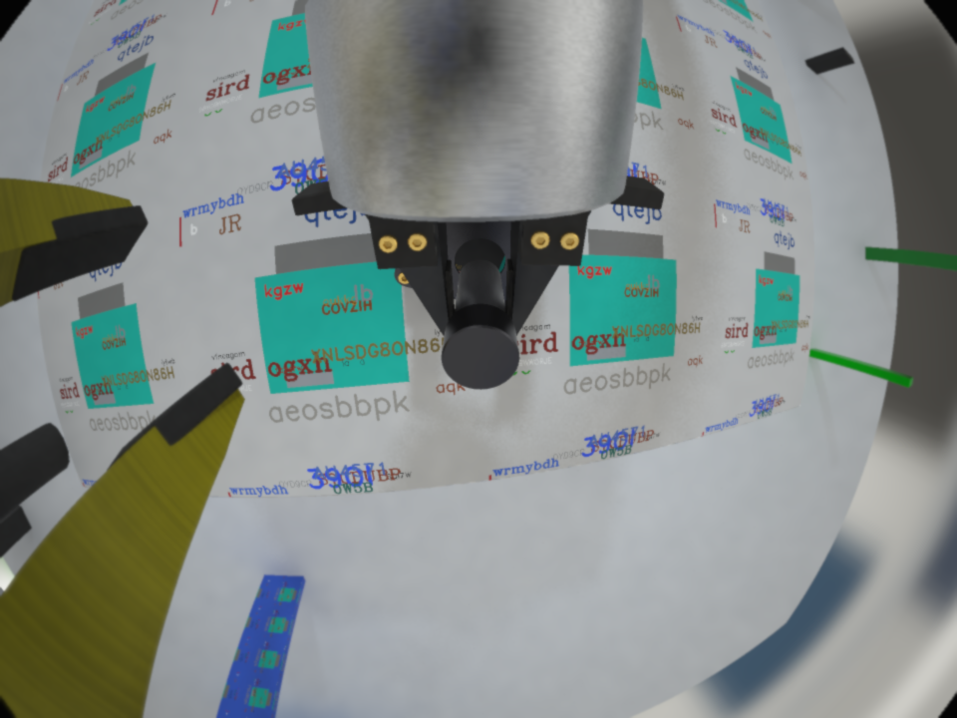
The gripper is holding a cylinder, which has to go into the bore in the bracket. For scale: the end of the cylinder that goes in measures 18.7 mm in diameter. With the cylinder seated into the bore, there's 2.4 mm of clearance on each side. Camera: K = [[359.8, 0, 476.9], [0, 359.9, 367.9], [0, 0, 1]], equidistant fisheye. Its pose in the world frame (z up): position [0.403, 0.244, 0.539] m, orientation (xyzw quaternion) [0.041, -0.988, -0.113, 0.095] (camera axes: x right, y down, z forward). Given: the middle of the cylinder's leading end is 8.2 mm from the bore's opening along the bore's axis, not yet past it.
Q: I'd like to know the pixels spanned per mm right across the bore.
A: 2.2
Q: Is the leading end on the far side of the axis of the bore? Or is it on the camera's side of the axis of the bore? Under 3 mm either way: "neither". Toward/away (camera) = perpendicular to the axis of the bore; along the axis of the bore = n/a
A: far side
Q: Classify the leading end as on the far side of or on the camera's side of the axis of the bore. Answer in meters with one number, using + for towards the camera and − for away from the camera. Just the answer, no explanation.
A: -0.0041
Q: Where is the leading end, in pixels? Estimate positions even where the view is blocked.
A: (479, 278)
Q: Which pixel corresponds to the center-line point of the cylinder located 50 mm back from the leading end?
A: (480, 336)
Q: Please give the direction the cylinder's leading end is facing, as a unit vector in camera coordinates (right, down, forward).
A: [0.00, -0.60, 0.80]
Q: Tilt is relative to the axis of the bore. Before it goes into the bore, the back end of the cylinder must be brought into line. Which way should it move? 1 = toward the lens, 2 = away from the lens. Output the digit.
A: 2
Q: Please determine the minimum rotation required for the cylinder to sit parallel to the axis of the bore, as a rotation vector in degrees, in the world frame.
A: [-8, -1, 2]
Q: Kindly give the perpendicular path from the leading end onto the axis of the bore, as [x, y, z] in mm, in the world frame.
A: [0.6, -3.5, 2.2]
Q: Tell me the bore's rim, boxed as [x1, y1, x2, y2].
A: [454, 238, 505, 282]
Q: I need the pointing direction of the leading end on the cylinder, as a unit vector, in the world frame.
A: [-0.13, -0.40, -0.91]
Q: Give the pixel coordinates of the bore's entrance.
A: (480, 261)
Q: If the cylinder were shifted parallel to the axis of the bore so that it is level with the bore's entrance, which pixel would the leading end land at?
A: (479, 269)
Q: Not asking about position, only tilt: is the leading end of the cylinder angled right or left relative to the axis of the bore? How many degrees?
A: 0°
